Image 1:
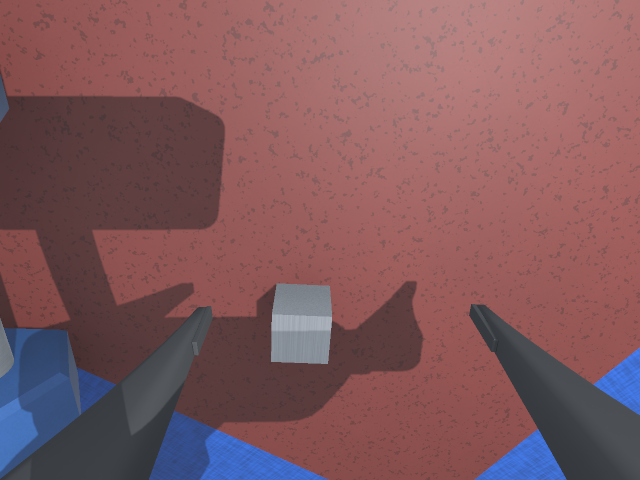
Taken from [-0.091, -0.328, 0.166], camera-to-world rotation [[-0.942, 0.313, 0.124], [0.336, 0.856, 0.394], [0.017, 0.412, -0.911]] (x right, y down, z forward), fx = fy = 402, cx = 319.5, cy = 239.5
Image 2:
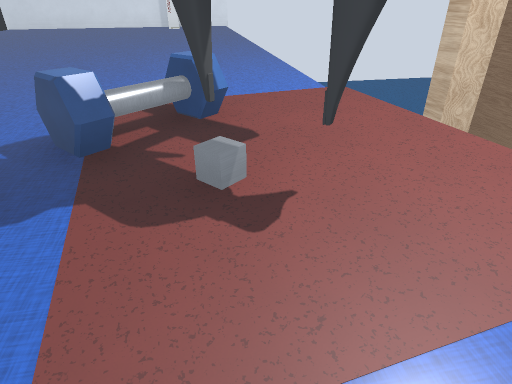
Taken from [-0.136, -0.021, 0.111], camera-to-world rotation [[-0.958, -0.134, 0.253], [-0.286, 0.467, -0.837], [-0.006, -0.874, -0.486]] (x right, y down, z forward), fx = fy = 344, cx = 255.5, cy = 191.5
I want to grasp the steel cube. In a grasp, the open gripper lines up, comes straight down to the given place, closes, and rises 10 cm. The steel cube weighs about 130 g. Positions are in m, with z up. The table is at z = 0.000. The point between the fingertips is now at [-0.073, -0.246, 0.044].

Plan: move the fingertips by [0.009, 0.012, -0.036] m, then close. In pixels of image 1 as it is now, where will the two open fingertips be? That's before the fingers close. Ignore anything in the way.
[224, 291] and [427, 289]

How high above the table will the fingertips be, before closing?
0.008 m

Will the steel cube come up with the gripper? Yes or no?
No

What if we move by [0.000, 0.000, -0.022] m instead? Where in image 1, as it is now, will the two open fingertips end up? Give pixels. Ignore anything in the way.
[224, 281] and [450, 279]

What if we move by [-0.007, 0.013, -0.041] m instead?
[259, 278] and [459, 277]

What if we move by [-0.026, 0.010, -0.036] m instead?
[294, 266] and [503, 264]

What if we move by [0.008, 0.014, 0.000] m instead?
[209, 346] and [456, 343]

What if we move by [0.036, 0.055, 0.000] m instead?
[192, 438] and [411, 435]

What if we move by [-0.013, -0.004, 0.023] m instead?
[228, 331] and [536, 328]

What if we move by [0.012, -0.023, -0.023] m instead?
[172, 240] and [409, 239]

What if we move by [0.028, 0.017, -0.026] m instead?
[185, 327] and [394, 325]
